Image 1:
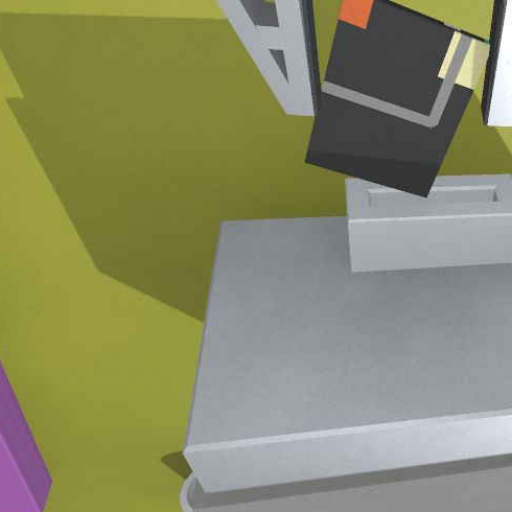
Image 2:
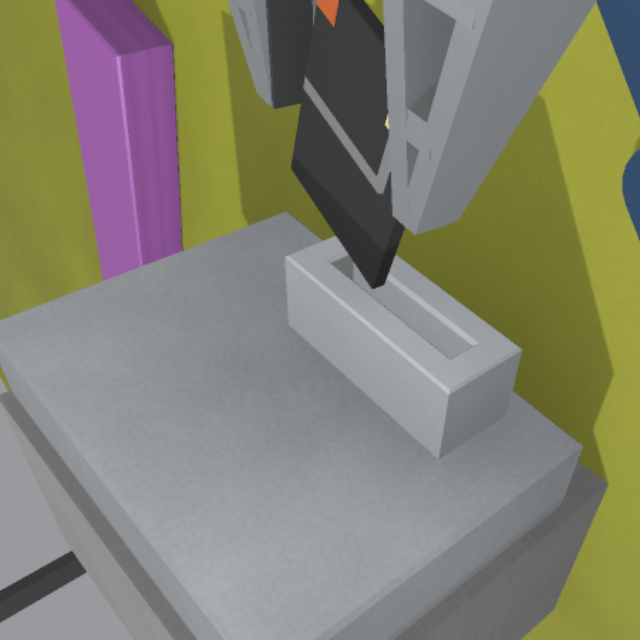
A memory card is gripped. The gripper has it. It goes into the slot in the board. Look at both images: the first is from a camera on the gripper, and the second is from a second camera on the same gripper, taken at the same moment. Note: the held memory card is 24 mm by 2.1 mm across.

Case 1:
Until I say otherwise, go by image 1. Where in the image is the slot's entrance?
[435, 195]

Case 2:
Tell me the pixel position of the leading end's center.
[367, 178]

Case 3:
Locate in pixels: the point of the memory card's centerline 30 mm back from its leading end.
[418, 28]

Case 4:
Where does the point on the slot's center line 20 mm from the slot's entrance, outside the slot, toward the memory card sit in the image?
[441, 104]

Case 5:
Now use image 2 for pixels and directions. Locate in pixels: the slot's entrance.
[399, 299]

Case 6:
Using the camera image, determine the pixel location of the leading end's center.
[336, 226]

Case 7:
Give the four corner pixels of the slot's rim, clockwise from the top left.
[330, 259], [353, 249], [473, 342], [450, 355]

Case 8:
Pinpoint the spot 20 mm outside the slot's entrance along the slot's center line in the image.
[409, 174]

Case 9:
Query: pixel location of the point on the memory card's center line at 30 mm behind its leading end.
[379, 50]

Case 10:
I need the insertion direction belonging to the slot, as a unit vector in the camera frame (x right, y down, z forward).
[-0.10, 0.68, 0.73]

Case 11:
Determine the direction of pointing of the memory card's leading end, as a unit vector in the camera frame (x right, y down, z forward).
[-0.28, 0.47, 0.84]

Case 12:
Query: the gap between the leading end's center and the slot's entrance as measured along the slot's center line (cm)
0.52 cm

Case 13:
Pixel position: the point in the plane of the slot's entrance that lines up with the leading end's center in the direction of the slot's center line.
[336, 255]

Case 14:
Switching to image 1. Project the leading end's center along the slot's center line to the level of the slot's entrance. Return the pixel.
[368, 199]

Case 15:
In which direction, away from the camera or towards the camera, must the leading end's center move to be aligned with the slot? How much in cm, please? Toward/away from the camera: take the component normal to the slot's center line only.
Away, 0.24 cm

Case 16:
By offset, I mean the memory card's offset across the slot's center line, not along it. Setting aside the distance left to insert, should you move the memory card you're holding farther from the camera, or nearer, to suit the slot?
Farther

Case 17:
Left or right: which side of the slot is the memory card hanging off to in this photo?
left

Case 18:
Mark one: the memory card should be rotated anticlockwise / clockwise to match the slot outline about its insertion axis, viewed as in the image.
anticlockwise

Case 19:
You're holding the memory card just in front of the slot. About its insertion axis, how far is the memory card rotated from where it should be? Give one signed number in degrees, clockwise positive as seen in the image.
+7°

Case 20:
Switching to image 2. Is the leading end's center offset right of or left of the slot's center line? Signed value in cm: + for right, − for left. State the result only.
-0.95

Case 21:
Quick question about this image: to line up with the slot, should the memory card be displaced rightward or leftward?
It should be displaced rightward.

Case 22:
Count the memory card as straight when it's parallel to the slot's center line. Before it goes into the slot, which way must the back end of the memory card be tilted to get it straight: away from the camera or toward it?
The back end must be tilted 14° away from the camera.
